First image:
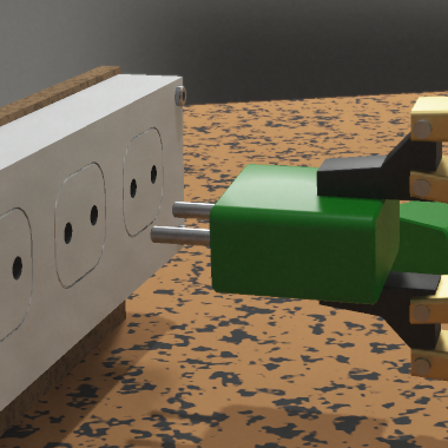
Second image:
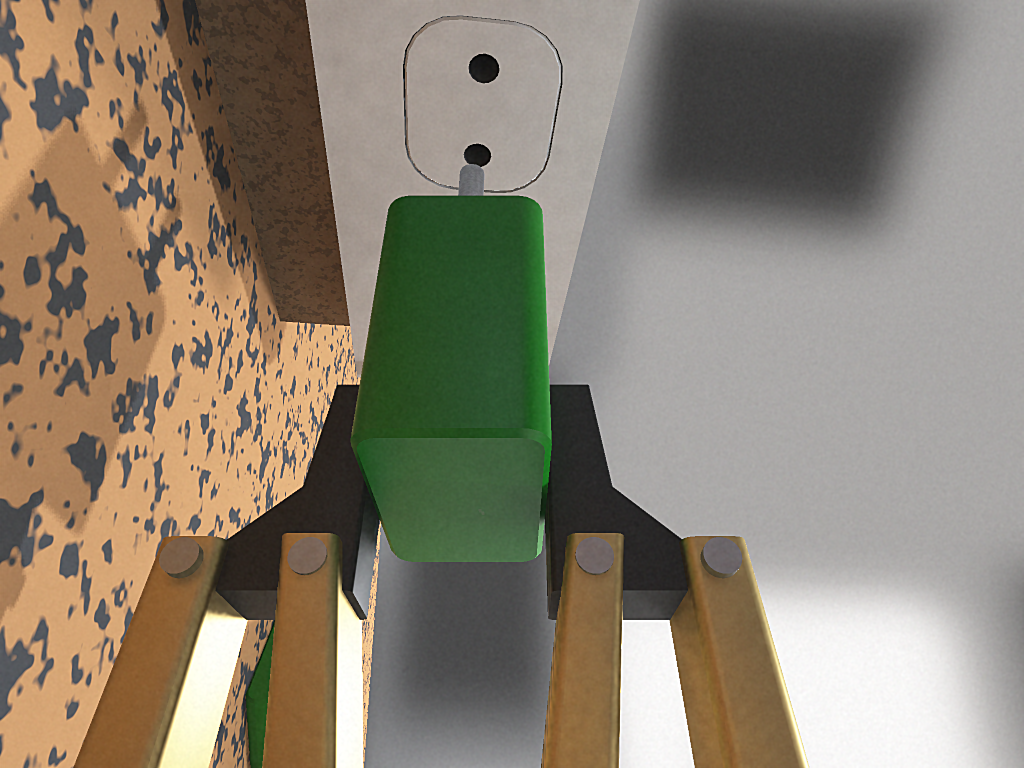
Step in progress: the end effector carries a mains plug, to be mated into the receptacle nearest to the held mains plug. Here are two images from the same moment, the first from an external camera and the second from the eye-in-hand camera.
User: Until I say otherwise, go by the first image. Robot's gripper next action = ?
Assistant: Roll the mains plug 6° clockwise, as seen from its rear end. Move the mains plug 2.1 mm down in the image and 7.6 mm closer to the camera. Then guide it straight in.
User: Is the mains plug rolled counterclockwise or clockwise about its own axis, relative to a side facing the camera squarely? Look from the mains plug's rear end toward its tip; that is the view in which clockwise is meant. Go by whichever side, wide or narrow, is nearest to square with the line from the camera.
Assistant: counterclockwise
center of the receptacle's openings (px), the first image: [81, 224]
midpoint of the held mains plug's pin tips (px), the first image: [163, 221]
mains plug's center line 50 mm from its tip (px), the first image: [346, 233]
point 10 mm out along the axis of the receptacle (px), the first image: [116, 226]
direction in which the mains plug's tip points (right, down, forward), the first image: [-0.97, -0.04, 0.25]
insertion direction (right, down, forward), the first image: [-0.97, -0.04, 0.25]
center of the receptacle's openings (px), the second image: [480, 114]
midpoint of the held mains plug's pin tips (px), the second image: [474, 214]
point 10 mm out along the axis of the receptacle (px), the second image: [479, 145]
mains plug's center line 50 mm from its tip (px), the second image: [463, 441]
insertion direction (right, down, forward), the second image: [0.00, -0.81, 0.58]
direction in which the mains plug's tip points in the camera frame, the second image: [0.00, -0.81, 0.58]
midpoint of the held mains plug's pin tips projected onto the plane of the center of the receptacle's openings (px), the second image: [477, 148]
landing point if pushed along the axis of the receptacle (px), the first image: [91, 216]
